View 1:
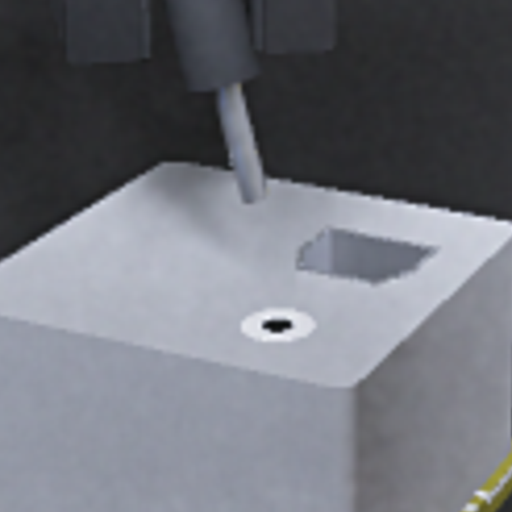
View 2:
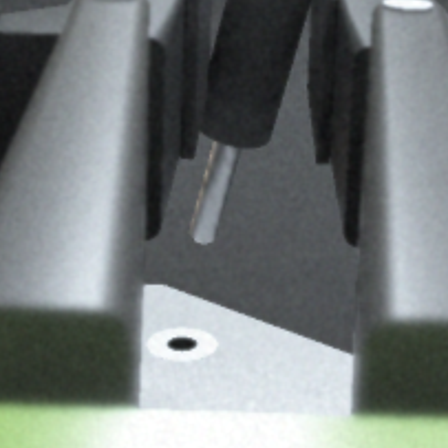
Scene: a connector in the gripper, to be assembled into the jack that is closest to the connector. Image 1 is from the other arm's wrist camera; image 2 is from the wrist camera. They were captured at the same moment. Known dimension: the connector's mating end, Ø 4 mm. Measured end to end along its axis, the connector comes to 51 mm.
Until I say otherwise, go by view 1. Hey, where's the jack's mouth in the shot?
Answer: (277, 325)

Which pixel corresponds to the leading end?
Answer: (255, 199)

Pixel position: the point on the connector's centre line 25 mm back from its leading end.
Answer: (211, 32)

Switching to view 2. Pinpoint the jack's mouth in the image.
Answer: (182, 344)

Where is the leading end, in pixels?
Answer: (201, 238)

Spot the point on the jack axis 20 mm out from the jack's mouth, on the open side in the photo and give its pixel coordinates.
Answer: (185, 217)

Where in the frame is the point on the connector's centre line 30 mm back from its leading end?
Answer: (254, 50)

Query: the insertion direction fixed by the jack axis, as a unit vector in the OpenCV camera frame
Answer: [-0.05, 0.98, 0.22]

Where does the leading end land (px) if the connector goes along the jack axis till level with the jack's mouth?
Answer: (198, 355)

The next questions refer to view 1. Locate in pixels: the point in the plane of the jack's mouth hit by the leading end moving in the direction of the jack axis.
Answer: (256, 316)

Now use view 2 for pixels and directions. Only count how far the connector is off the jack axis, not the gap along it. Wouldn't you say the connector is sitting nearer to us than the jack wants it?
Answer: Yes

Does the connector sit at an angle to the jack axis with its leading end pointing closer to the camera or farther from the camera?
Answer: Farther

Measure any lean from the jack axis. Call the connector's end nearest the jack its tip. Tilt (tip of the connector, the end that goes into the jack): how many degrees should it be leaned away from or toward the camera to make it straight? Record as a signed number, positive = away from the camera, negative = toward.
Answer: -10°

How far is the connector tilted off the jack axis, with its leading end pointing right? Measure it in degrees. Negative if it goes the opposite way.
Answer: -12

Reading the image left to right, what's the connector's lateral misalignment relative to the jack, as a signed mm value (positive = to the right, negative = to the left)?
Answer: +2.4 mm

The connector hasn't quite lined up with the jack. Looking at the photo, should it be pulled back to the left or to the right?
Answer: It should be pulled back to the left.

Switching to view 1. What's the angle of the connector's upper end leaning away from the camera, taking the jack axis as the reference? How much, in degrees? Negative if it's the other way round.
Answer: +7
